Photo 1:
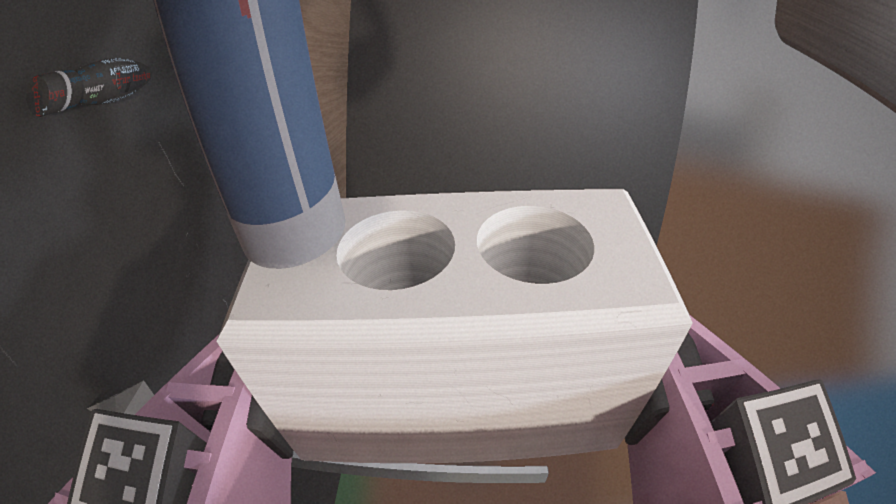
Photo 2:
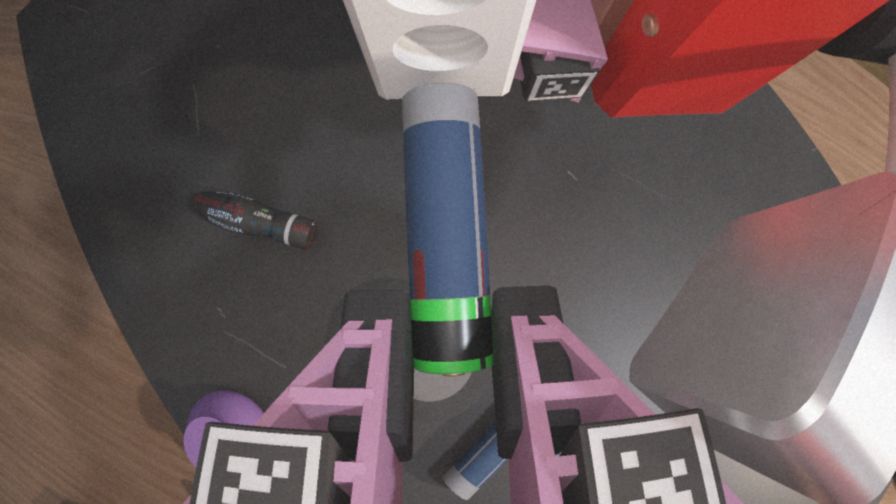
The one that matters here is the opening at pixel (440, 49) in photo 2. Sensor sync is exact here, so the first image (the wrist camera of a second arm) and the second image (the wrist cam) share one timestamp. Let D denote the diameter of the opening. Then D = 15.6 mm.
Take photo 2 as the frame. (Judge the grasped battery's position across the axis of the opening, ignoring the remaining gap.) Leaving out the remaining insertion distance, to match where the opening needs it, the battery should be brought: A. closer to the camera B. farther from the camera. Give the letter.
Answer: A
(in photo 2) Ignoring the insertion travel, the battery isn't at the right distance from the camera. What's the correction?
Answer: Bring it closer to the camera.
